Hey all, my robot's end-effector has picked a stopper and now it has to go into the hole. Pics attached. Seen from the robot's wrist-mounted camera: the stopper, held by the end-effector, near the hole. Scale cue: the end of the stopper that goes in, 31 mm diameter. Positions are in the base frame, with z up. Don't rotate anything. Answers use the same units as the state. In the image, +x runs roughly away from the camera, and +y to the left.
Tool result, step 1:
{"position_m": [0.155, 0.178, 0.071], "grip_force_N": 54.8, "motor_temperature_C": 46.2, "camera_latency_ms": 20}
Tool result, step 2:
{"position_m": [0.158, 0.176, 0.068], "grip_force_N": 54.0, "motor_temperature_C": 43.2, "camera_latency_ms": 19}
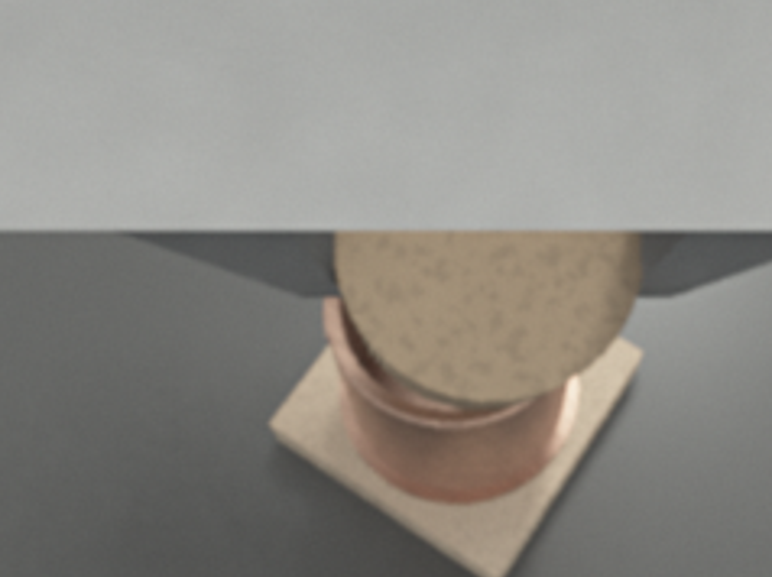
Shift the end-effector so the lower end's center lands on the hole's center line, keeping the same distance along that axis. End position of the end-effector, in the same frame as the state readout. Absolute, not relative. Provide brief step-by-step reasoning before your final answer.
Now at [0.158, 0.176, 0.068]
Move by [0.003, 0.002, 0.000]
x: 0.158 + 0.003 = 0.161
y: 0.176 + 0.002 = 0.178
z: 0.068 + 0.000 = 0.068
Answer: [0.161, 0.178, 0.068]
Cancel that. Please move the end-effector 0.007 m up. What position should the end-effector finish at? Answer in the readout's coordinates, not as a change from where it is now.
[0.158, 0.176, 0.075]
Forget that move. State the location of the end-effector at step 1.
[0.155, 0.178, 0.071]
